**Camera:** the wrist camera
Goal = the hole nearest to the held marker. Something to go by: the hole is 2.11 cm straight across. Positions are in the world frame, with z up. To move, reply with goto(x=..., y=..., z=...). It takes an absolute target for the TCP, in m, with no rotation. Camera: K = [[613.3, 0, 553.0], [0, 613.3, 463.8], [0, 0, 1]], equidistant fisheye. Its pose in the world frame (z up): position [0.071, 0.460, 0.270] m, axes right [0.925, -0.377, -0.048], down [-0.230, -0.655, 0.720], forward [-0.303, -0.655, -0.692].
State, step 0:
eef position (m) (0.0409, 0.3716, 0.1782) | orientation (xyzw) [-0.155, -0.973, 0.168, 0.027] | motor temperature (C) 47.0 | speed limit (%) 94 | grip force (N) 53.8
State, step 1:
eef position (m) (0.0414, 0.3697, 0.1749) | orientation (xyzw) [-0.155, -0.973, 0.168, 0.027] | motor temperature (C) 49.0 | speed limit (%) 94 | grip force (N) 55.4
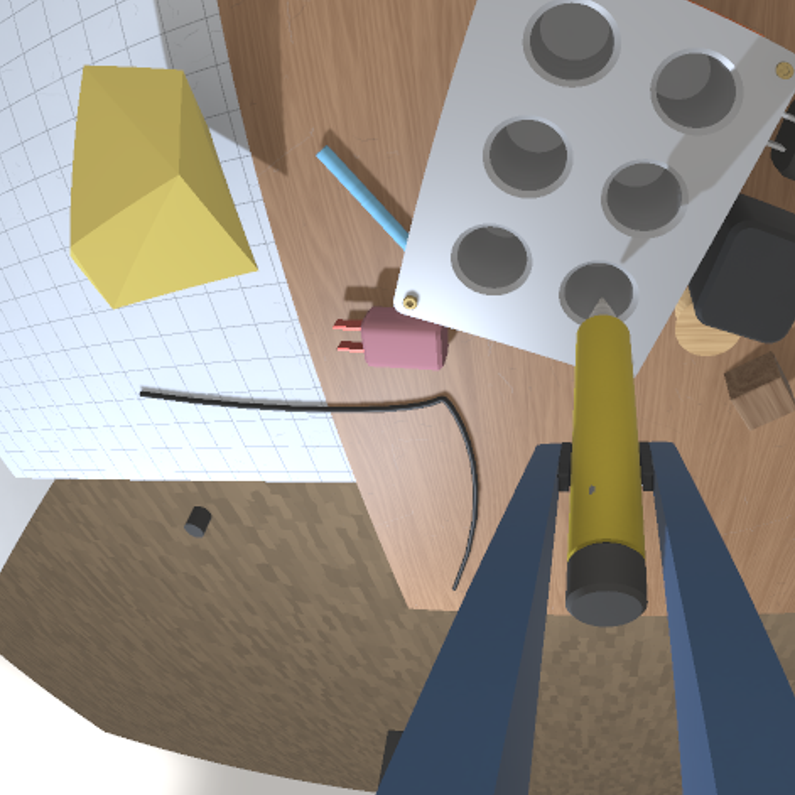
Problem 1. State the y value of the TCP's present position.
0.3697 m
